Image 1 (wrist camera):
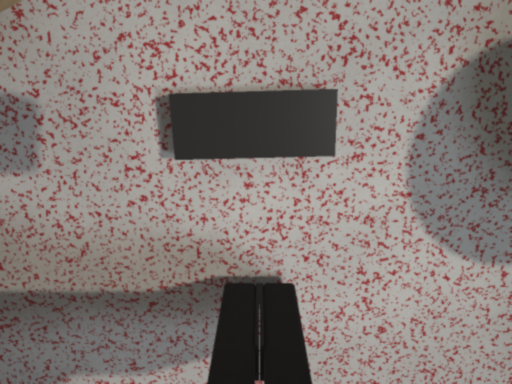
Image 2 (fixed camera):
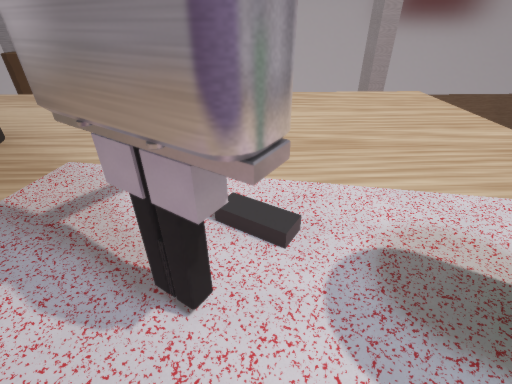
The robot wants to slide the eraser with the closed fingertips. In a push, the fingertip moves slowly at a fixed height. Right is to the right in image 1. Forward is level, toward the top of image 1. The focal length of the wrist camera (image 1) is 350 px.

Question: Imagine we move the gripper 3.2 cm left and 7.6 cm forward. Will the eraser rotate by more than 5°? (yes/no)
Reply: yes
